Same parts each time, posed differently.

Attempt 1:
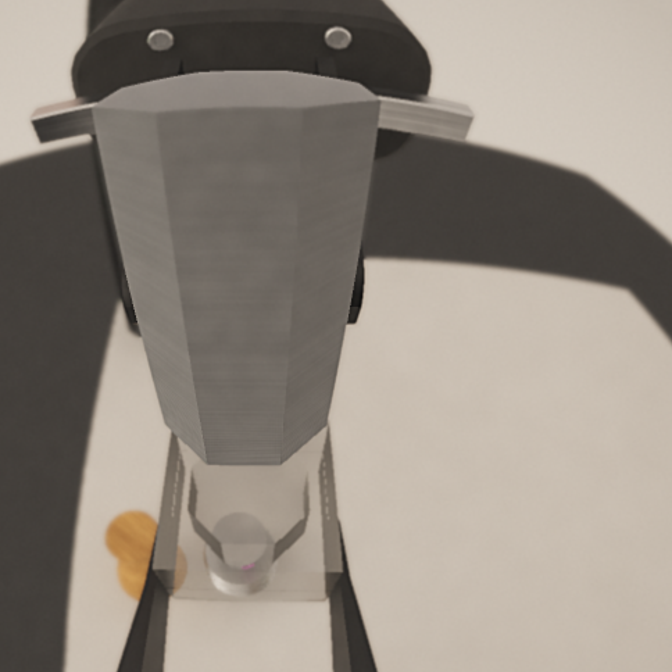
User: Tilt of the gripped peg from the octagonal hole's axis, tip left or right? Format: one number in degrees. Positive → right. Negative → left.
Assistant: 0
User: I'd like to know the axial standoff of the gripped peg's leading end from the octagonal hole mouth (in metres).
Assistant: 0.0290 m

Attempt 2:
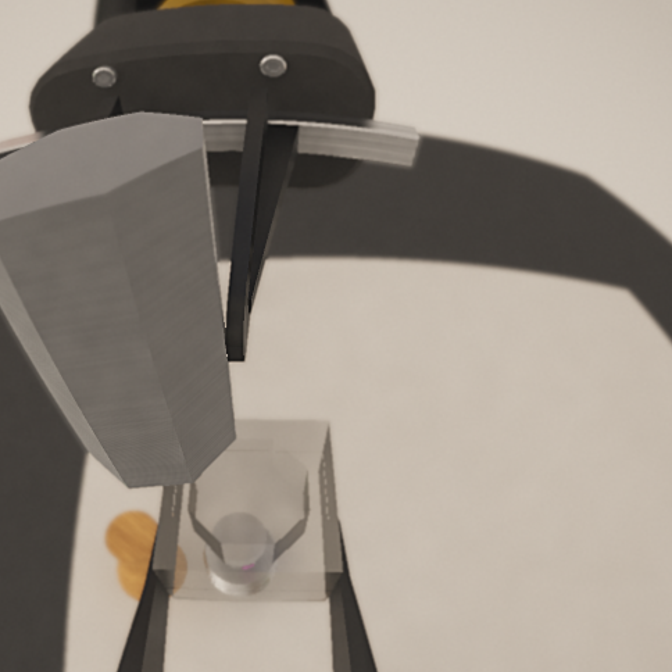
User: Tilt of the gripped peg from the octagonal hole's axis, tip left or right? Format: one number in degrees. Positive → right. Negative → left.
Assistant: +2
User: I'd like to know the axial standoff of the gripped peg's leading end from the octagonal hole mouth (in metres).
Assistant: 0.0242 m

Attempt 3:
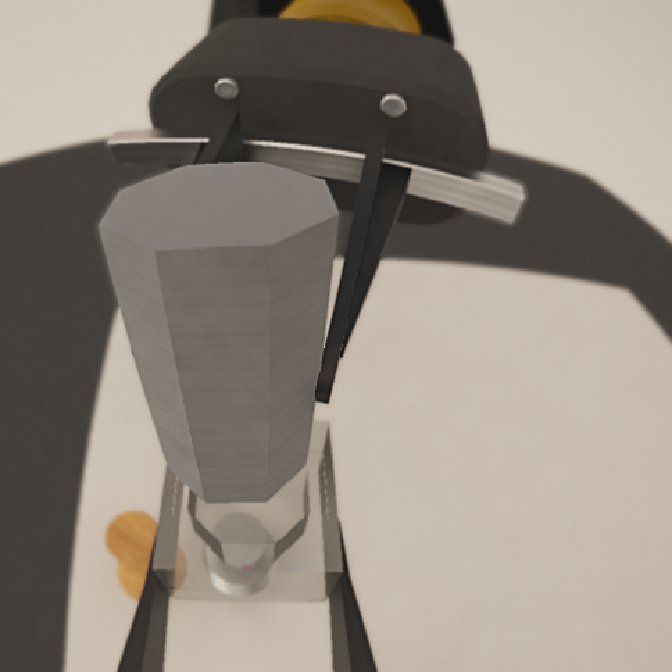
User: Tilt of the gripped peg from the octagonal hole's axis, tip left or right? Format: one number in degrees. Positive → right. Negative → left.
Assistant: 0
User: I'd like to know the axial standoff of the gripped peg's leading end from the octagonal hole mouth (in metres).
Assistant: 0.0159 m

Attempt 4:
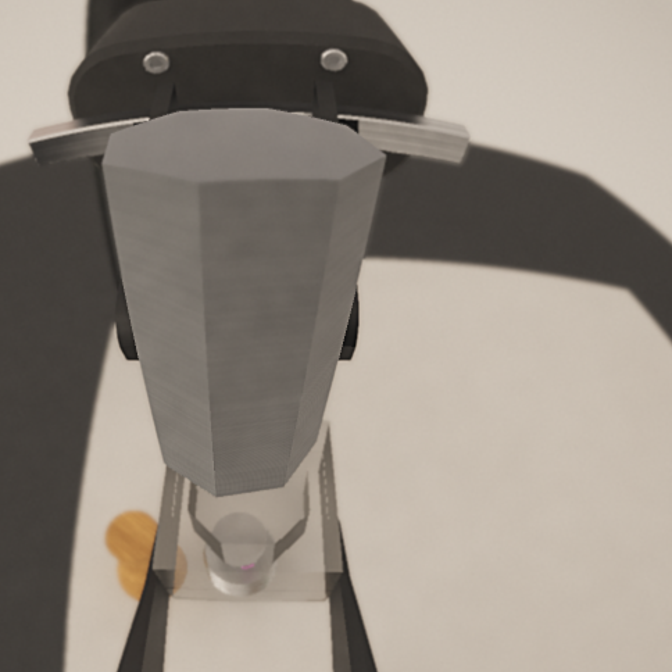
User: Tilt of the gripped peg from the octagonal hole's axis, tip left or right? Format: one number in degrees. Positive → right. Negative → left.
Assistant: -3
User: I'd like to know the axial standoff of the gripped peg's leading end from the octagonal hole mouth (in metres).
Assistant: 0.0242 m

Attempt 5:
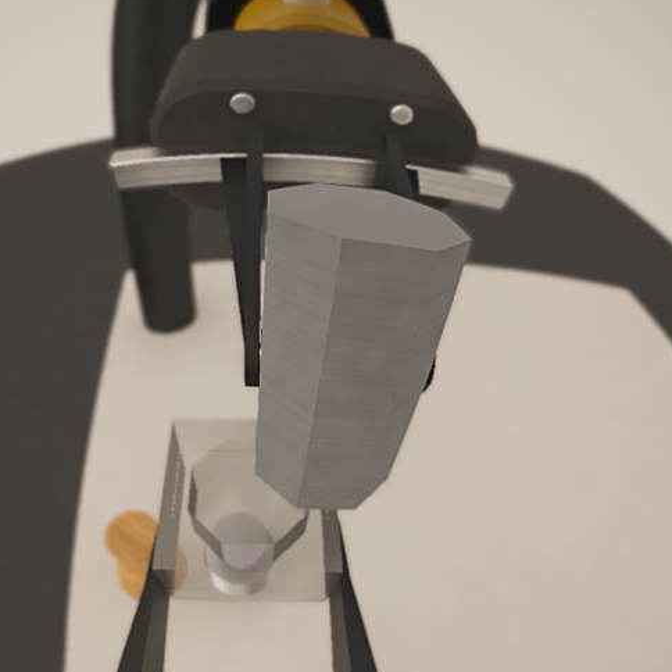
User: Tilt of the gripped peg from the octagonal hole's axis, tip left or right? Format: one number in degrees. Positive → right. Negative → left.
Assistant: -1
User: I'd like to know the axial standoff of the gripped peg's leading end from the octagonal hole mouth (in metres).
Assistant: 0.0129 m
